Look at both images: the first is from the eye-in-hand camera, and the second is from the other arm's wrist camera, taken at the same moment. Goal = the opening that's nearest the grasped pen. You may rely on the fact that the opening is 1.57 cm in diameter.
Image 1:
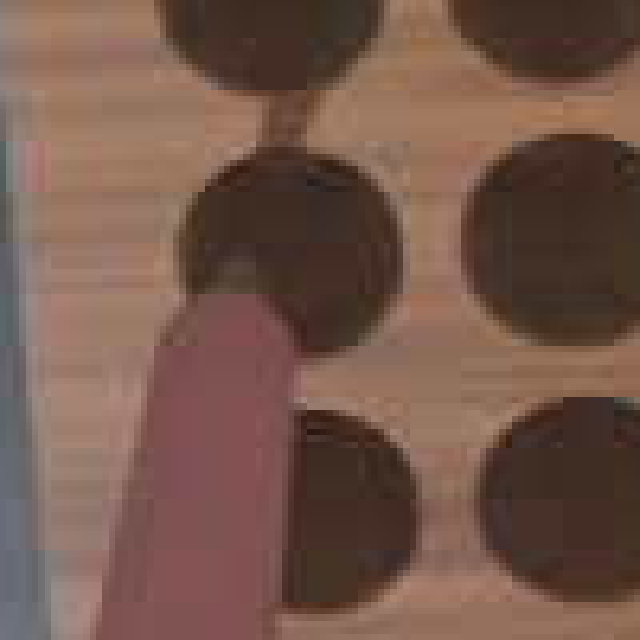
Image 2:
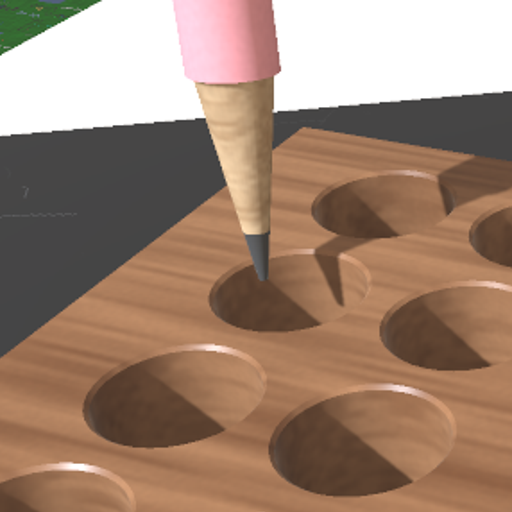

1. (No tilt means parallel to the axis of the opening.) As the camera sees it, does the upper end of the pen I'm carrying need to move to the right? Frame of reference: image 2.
No
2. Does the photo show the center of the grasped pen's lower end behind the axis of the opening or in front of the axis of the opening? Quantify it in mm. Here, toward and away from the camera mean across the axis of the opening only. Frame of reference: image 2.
behind, 2.4 mm
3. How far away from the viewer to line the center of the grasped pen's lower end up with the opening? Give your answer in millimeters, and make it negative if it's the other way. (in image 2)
-2.4
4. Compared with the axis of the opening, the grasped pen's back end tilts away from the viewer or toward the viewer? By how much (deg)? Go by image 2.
away, 9°
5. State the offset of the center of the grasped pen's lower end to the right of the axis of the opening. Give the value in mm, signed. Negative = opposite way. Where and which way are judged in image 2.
-2.5
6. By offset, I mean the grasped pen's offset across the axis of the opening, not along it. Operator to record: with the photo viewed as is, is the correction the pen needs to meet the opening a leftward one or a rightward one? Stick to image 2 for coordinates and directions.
Rightward
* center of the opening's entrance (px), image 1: (292, 254)
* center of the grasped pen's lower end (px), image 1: (243, 253)
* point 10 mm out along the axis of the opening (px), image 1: (297, 326)
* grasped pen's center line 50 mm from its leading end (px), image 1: (197, 560)
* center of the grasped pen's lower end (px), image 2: (263, 279)
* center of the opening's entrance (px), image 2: (290, 288)
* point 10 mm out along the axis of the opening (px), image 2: (273, 201)
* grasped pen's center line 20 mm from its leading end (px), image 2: (235, 85)
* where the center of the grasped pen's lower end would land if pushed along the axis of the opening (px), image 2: (264, 281)
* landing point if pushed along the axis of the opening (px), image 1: (243, 252)
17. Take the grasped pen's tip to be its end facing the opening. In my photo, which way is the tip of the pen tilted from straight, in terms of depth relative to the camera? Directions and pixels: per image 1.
Away from the camera
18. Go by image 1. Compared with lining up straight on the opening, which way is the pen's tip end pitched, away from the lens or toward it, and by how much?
Away from the lens, 9°
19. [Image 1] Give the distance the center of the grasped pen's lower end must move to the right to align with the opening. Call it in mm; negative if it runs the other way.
3.5
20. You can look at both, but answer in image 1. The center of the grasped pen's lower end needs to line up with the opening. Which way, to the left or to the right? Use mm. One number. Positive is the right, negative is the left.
3.5
